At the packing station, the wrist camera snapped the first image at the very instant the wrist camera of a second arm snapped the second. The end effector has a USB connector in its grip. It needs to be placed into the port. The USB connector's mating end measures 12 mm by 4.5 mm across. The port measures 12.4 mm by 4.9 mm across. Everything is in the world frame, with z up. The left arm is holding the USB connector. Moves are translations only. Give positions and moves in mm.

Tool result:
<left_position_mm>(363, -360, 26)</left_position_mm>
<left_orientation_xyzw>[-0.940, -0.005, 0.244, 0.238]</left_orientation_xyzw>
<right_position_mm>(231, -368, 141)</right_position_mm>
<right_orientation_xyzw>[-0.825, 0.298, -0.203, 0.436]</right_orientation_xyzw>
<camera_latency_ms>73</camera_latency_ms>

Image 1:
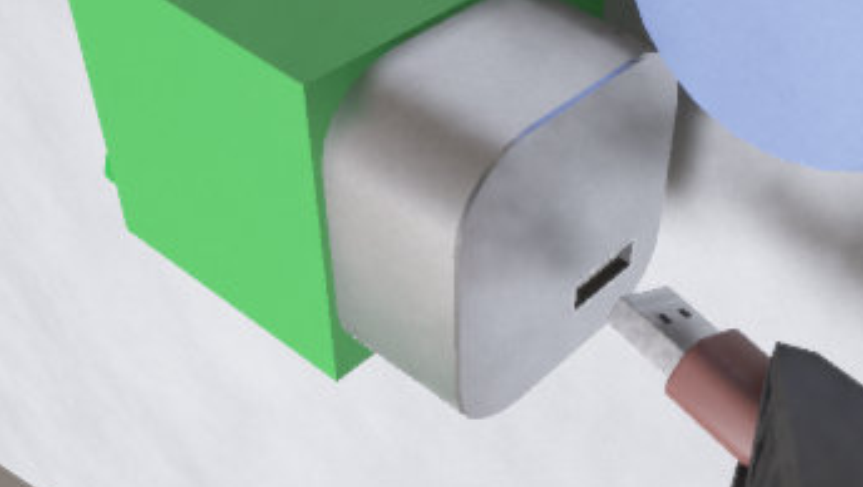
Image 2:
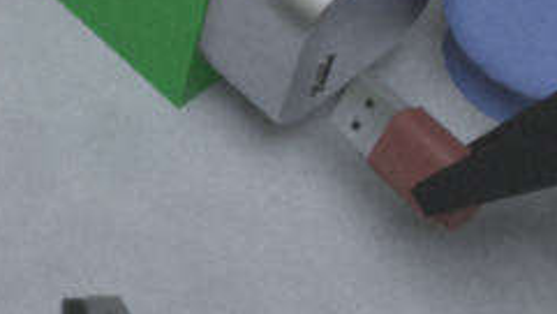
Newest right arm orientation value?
[-0.825, 0.298, -0.203, 0.436]

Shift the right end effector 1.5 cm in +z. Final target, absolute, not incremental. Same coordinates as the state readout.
(231, -368, 156)
